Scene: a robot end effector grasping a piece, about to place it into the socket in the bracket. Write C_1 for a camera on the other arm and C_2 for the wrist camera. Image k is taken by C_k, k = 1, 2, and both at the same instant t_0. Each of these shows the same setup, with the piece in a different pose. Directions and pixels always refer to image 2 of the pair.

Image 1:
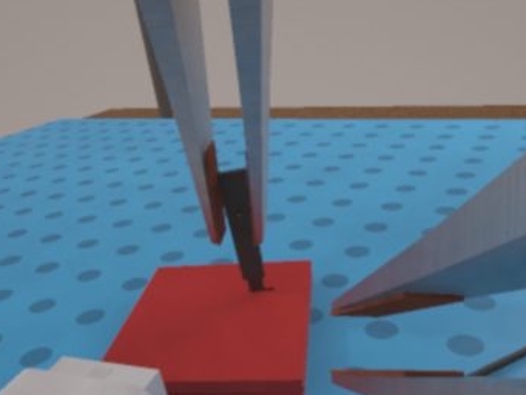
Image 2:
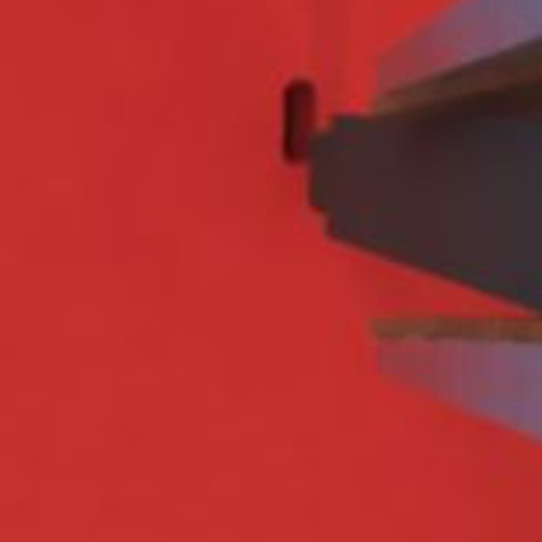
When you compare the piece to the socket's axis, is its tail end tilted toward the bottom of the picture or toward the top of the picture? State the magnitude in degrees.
4.4 deg down
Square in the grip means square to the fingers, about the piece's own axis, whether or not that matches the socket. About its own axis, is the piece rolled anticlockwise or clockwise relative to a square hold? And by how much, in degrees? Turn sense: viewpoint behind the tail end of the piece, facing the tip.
0.3 deg clockwise
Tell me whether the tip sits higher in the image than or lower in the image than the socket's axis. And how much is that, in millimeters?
4 mm lower
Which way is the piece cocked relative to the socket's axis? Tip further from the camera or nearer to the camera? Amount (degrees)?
3.8 deg further
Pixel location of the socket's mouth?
(299, 122)

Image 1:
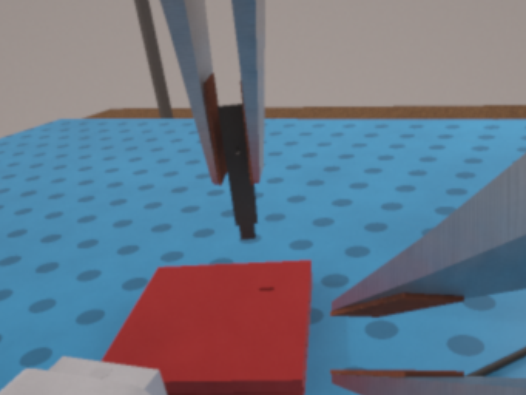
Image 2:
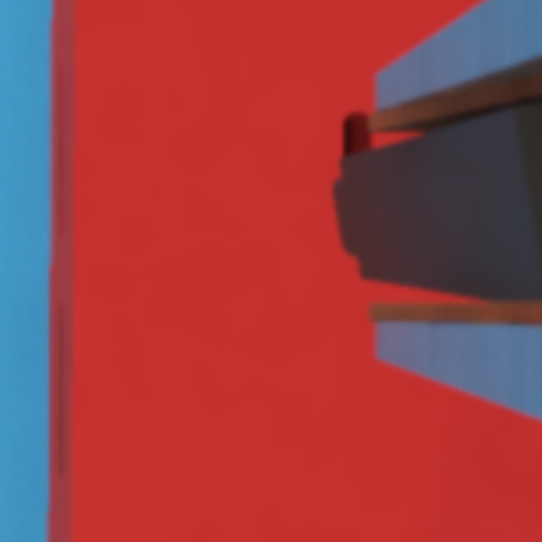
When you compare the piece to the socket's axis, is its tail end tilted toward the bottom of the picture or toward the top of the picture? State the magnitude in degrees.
0.6 deg up
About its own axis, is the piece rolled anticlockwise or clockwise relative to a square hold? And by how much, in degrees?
11.2 deg anticlockwise
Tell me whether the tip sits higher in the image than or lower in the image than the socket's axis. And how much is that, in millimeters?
6 mm lower
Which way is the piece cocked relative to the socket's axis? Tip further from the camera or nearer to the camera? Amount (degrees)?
5.9 deg further
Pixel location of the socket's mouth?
(357, 149)

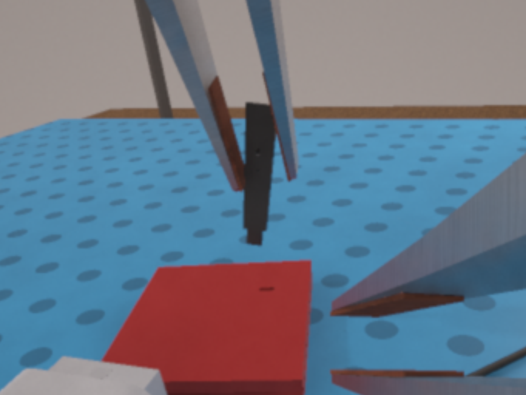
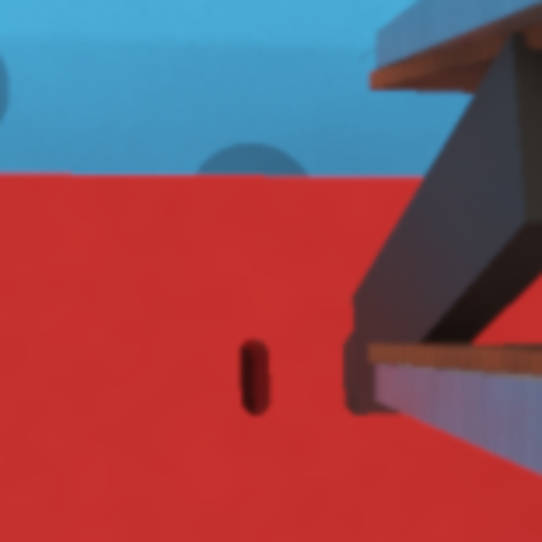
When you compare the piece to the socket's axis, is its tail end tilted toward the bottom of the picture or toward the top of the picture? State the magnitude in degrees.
11.0 deg up
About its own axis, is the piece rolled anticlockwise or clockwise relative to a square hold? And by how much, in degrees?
1.7 deg clockwise
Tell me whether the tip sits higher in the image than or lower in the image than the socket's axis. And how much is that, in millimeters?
3 mm lower
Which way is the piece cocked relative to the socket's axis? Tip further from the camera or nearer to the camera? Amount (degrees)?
2.4 deg further
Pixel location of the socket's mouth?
(255, 376)

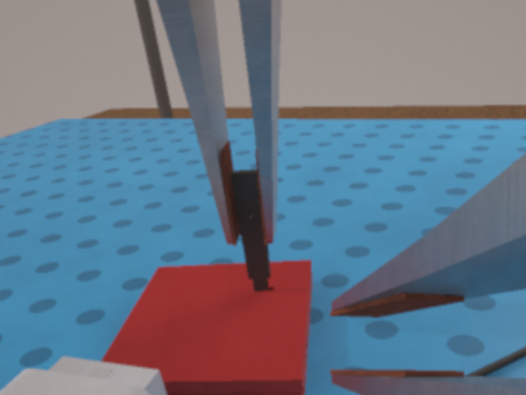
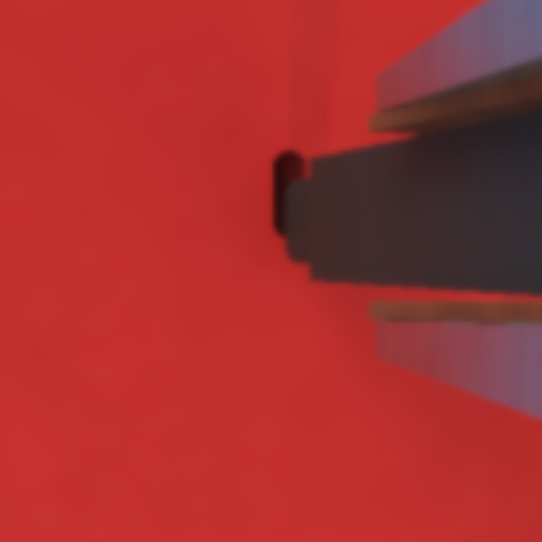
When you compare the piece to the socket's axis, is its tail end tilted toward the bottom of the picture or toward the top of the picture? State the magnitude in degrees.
0.0 deg
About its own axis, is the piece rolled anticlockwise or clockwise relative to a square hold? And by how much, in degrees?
0.0 deg
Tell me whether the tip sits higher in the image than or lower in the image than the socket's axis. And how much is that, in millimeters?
2 mm lower
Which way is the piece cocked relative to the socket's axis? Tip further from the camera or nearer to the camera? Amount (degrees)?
0.0 deg
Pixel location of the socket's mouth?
(289, 194)

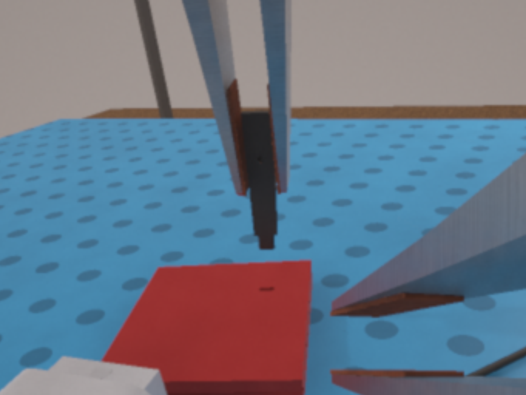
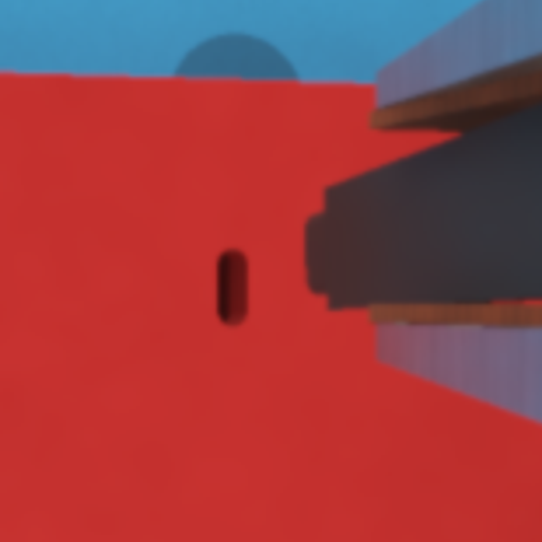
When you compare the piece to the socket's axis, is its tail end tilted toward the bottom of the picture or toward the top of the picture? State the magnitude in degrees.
2.4 deg up
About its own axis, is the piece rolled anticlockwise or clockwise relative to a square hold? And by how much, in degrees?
0.8 deg anticlockwise
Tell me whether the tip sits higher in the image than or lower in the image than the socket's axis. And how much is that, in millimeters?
3 mm higher
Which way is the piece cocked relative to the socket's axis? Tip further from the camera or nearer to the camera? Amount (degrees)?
0.8 deg further
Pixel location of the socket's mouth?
(232, 287)

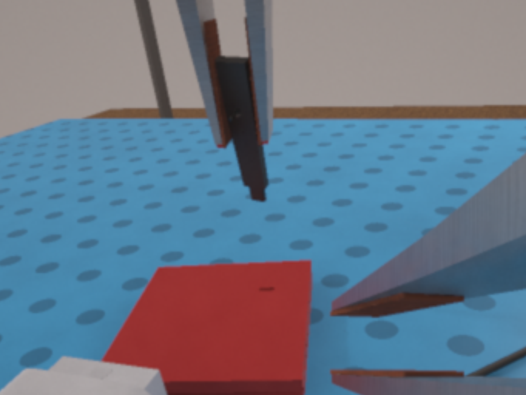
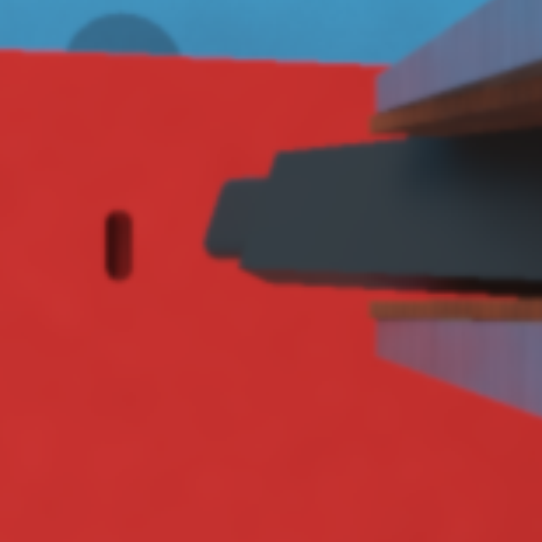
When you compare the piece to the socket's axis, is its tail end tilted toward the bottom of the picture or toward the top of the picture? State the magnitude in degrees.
3.2 deg down
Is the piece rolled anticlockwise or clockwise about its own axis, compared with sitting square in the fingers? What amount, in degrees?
21.2 deg clockwise
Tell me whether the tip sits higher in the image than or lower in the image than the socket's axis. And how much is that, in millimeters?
1 mm higher
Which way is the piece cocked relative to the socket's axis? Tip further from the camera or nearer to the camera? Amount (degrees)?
16.0 deg nearer
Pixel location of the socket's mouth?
(119, 245)
